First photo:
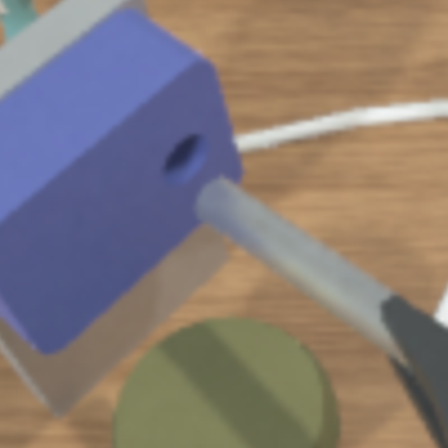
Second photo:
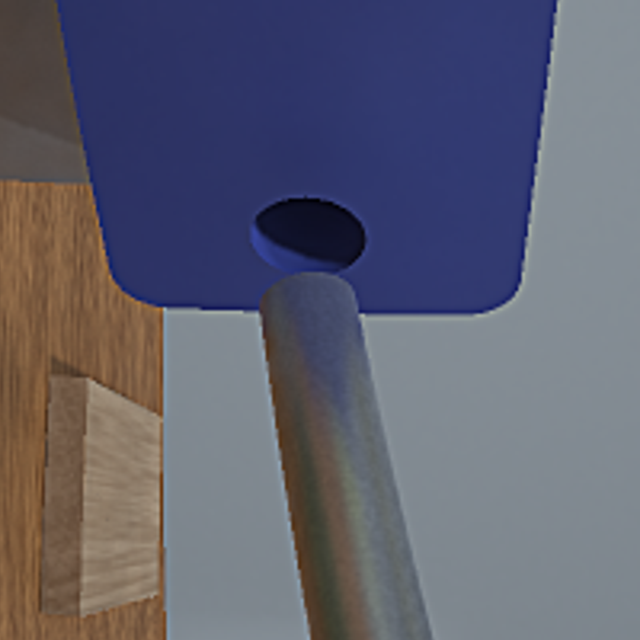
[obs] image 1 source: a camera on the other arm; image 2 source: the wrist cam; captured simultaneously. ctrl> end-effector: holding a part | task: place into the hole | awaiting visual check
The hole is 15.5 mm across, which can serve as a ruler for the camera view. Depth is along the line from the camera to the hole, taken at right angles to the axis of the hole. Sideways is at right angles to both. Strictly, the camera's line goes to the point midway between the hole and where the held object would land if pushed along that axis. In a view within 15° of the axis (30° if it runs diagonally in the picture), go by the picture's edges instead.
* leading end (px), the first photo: (214, 199)
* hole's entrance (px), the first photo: (186, 160)
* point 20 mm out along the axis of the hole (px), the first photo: (241, 201)
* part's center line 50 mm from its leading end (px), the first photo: (356, 297)
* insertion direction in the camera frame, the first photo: [-0.76, -0.52, 0.39]
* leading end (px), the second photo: (307, 304)
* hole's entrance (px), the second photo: (308, 238)
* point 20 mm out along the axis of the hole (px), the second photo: (300, 357)
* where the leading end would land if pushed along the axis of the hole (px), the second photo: (313, 217)
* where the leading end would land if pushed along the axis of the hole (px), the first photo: (173, 168)

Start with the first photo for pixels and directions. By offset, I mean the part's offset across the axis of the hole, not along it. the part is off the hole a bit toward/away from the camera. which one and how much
toward, 2.1 mm

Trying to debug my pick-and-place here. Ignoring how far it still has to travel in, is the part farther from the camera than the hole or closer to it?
Closer

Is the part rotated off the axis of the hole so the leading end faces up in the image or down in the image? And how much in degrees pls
down, 2 degrees

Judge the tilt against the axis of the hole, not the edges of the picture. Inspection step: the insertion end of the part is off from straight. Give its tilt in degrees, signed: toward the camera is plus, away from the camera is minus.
-10°

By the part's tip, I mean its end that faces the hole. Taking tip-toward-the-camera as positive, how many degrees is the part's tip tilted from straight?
-10 degrees
